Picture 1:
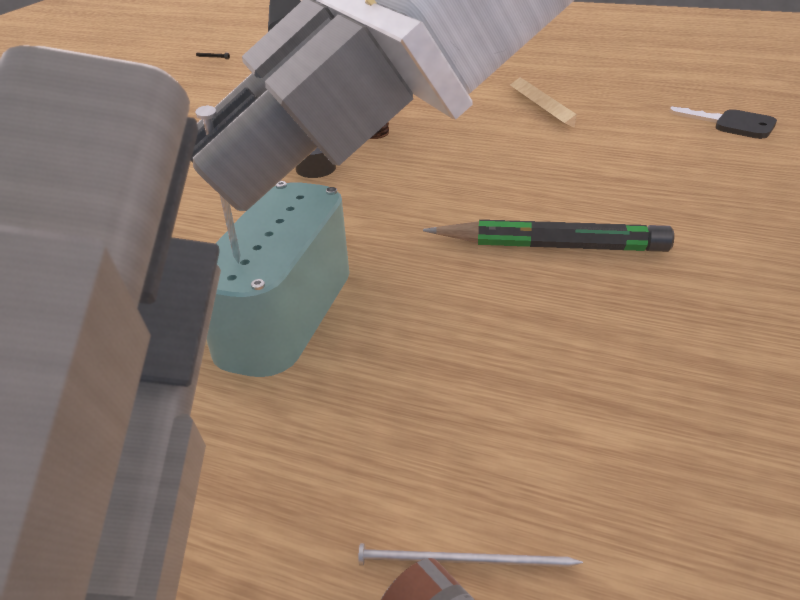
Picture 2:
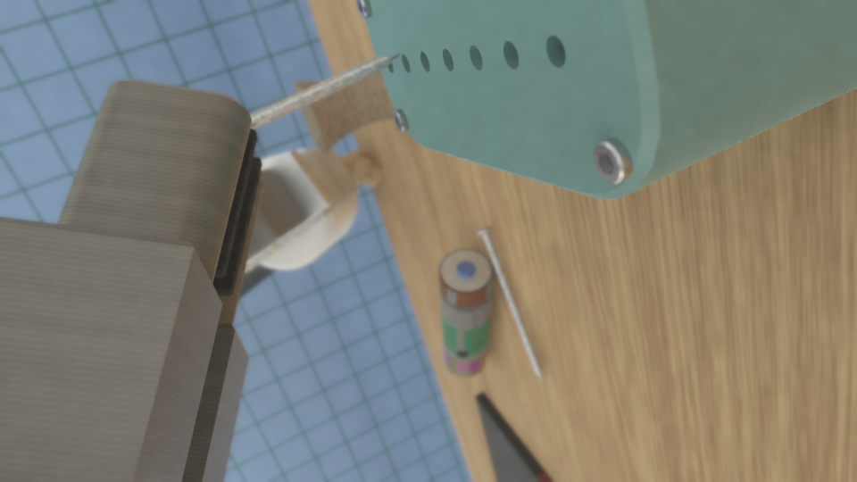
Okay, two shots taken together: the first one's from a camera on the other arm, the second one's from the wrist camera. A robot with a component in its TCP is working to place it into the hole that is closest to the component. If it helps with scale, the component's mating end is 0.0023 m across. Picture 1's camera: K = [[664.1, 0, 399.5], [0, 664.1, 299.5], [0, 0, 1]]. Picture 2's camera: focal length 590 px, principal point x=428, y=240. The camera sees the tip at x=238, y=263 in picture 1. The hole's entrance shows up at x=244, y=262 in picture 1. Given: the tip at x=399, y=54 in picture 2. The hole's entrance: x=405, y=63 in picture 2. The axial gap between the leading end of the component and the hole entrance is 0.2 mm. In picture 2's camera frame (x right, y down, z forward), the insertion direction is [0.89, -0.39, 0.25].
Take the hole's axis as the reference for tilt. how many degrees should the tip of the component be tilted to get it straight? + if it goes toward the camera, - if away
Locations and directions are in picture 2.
-8°

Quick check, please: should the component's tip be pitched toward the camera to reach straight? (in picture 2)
No

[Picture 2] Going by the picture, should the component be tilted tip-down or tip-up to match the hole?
tip-down

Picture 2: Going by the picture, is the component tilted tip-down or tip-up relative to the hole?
tip-up

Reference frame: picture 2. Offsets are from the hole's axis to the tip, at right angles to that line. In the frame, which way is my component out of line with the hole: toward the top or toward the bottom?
top

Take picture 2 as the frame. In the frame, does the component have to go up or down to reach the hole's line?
It has to go down in the frame.

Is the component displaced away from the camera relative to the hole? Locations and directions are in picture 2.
Yes

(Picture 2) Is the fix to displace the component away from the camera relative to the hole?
No
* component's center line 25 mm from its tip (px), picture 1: x=224, y=199
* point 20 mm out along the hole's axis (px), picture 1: x=232, y=206
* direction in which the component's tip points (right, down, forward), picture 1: [-0.02, 0.69, 0.72]
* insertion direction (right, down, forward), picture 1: [0.04, 0.79, 0.61]
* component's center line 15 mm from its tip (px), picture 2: x=313, y=93
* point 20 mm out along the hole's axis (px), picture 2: x=286, y=105
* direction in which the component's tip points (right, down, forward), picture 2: [0.89, -0.44, 0.09]
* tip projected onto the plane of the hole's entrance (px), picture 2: x=400, y=53
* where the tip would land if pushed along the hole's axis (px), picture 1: x=238, y=263
